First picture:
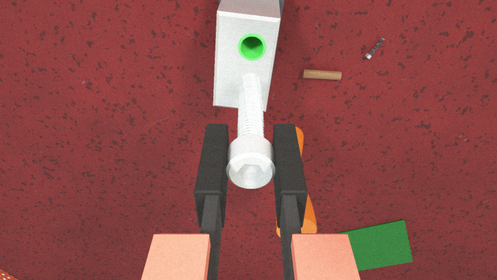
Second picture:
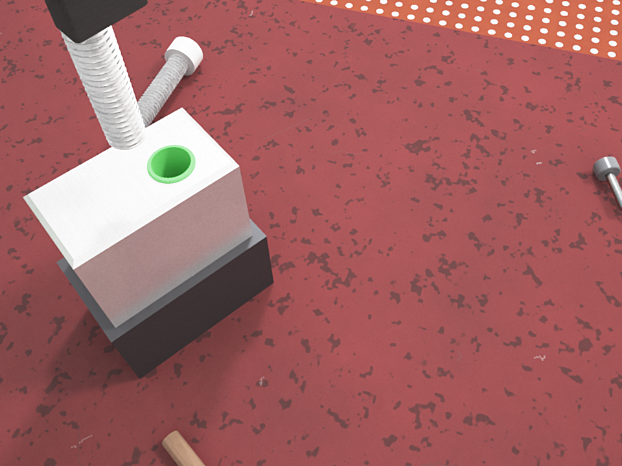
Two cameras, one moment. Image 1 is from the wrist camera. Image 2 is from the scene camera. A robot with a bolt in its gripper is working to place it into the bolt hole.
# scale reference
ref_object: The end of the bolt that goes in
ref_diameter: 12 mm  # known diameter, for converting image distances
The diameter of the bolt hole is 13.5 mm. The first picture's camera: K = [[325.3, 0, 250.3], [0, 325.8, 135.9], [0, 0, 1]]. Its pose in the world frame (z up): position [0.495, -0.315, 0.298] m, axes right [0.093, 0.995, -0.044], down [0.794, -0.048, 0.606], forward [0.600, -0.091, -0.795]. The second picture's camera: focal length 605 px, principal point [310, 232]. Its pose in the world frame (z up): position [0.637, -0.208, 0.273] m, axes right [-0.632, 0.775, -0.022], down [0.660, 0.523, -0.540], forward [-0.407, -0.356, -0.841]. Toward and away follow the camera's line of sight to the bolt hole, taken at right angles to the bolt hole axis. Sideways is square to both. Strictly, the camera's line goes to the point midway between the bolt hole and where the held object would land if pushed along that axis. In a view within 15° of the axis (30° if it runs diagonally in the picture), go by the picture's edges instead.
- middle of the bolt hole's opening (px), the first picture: [251, 47]
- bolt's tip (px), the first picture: [250, 82]
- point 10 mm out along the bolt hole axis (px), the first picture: [251, 54]
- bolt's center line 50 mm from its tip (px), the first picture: [250, 137]
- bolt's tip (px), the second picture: [127, 135]
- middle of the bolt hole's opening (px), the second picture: [170, 162]
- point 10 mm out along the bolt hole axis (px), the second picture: [164, 142]
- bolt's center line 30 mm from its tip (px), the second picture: [97, 59]
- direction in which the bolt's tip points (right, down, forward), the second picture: [-0.01, 0.52, 0.86]
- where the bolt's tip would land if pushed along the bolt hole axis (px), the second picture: [145, 181]
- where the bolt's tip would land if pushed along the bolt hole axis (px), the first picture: [252, 64]

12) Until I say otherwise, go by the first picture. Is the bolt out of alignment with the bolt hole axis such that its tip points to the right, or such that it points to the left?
left

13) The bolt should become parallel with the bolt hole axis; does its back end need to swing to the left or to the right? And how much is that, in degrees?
left, 2°

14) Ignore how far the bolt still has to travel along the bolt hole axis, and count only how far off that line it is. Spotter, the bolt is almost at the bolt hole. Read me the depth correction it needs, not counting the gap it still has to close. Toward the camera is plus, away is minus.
+10.7 mm

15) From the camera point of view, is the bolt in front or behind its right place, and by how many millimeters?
Behind, 10.7 mm

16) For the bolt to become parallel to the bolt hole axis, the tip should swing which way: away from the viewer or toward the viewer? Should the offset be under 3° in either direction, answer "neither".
neither

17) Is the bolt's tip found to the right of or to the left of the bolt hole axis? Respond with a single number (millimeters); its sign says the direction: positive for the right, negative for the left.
+1.2

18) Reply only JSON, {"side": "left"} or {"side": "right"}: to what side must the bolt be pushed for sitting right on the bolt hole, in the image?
{"side": "left"}
